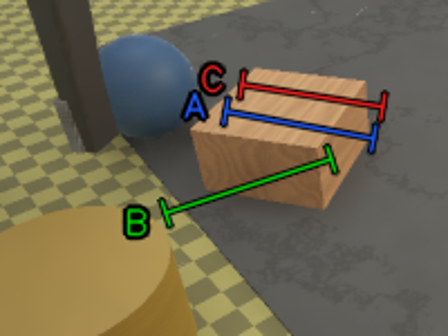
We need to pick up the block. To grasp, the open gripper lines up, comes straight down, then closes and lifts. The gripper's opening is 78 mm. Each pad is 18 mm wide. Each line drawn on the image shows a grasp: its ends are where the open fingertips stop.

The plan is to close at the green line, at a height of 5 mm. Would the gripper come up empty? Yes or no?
Yes
